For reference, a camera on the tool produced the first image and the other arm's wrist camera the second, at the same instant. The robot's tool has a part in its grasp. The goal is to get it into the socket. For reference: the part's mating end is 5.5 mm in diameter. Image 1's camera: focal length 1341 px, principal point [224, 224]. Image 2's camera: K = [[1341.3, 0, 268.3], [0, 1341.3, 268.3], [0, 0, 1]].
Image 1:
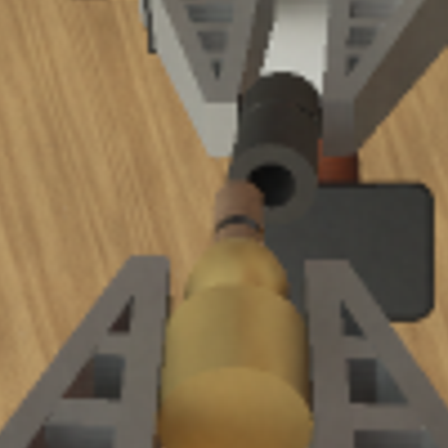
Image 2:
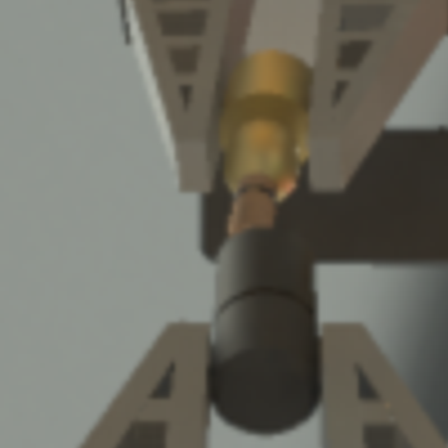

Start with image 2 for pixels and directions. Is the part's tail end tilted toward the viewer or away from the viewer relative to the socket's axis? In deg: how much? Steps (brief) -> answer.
Leading end at [249, 240]
30 mm back along its center line: [269, 119]
If it were straight, that would be at [252, 130]
The difference has a component of 11.9 px toward the viewer
At about 6.14 px/mm, that's 11.9 / 6.14 = 1.9 mm
Its tail end leans asin(1.9 / 30) = 4° that way, so its leading end points away from the viewer
=> Toward, 4 degrees
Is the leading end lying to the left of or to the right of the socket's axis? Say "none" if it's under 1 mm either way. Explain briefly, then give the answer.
Leading end at [249, 240], socket at [266, 267]
Gap along the axis ≈ 15.7 mm
Pushed straight in, it lands at [247, 312]
Its miss has a component of 18.3 px to the left
Scale that way ≈ 8.62 px/mm
Offset = 18.3 / 8.62 = 2.1 mm
=> Left
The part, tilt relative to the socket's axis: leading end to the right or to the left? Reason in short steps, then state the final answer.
Leading end at [249, 240]
30 mm back along its center line: [269, 119]
If it were straight, that would be at [252, 130]
The difference has a component of 16.8 px to the right
At about 6.88 px/mm, that's 16.8 / 6.88 = 2.4 mm
Its tail end leans asin(2.4 / 30) = 5° that way, so its leading end points to the left
=> Left
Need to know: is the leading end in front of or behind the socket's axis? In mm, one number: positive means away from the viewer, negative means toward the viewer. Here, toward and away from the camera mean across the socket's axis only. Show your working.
Leading end at [249, 240], socket at [266, 267]
Gap along the axis ≈ 15.7 mm
Pushed straight in, it lands at [247, 312]
Its miss has a component of 45.4 px away from the viewer
Scale that way ≈ 7.1 px/mm
Offset = 45.4 / 7.1 = 6.4 mm
=> 6.4
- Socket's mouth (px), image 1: [271, 185]
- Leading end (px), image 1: [238, 200]
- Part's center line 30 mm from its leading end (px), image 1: [235, 369]
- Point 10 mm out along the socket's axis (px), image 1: [264, 224]
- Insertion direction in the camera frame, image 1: [0.10, -0.49, 0.87]
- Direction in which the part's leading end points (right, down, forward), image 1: [0.02, -0.54, 0.84]
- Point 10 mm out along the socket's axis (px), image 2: [266, 221]
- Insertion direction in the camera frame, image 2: [0.00, 0.55, -0.83]
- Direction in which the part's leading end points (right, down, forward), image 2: [-0.08, 0.60, -0.79]
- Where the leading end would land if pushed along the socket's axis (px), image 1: [250, 139]
